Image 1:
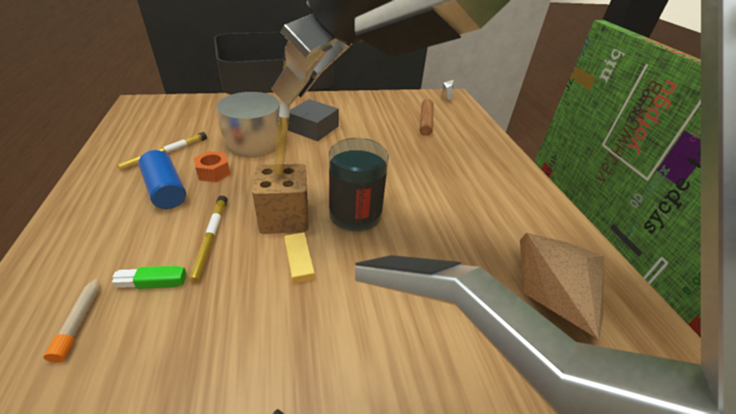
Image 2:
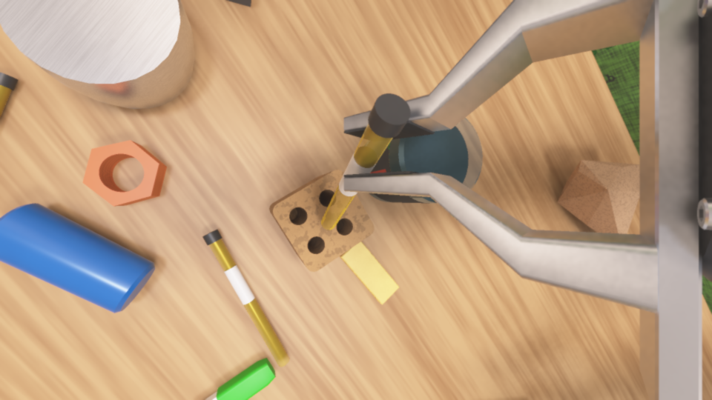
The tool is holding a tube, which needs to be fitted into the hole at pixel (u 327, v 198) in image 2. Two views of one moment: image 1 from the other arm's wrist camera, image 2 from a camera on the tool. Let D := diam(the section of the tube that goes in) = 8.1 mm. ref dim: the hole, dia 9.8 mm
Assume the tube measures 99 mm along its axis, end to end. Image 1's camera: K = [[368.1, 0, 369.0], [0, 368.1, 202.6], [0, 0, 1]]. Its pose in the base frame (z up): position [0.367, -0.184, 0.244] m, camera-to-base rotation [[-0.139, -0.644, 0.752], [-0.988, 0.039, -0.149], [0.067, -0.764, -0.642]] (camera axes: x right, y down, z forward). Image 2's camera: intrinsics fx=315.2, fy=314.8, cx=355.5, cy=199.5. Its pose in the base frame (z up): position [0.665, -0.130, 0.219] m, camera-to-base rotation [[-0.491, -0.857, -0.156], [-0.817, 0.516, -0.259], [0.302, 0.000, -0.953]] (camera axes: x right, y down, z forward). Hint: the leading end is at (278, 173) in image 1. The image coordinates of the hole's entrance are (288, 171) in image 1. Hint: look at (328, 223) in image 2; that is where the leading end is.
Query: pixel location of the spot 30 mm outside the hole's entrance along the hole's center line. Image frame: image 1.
(286, 142)

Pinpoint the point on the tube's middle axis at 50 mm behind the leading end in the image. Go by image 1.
(284, 115)

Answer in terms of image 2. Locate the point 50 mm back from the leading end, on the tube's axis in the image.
(349, 185)

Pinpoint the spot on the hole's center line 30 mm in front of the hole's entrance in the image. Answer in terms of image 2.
(341, 197)

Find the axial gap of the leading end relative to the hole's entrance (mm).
5.6 mm

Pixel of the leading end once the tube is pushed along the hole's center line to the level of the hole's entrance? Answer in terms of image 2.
(326, 222)

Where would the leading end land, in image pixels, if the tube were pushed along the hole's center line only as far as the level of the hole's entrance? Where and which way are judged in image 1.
(279, 178)

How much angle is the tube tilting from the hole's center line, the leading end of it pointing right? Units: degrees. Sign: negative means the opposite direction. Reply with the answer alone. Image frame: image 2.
2

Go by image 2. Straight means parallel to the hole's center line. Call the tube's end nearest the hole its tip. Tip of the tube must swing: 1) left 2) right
1

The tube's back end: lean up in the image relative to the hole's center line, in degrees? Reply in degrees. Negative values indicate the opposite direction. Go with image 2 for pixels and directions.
21

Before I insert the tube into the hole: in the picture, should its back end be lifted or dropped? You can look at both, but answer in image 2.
Dropped

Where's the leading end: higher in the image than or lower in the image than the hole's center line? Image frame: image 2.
lower

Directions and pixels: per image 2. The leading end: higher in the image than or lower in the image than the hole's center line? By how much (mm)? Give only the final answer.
lower, 13.5 mm

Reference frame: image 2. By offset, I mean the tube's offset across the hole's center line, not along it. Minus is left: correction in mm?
0.9 mm
